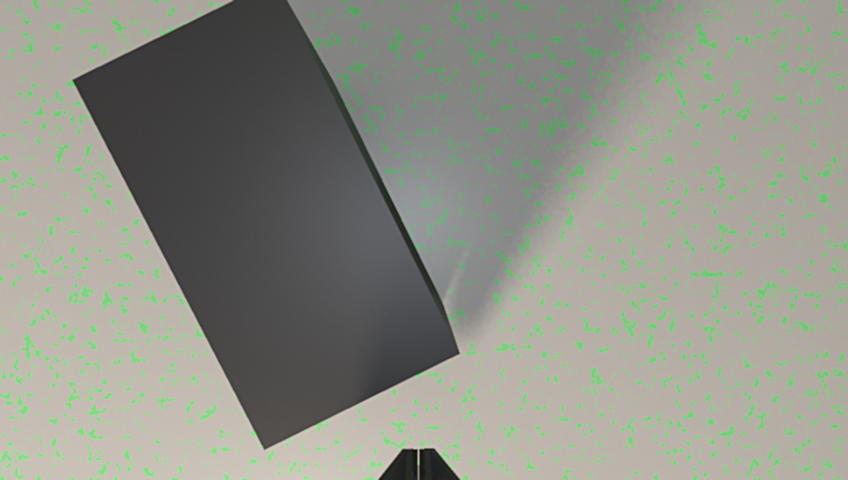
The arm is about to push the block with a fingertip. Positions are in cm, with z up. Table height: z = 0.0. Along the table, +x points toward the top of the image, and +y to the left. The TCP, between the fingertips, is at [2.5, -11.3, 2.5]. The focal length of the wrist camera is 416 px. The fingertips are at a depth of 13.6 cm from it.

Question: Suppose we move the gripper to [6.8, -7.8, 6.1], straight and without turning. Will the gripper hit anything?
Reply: Yes

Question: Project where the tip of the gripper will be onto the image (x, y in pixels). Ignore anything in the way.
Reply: [269, 377]

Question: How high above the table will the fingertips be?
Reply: 6.1 cm
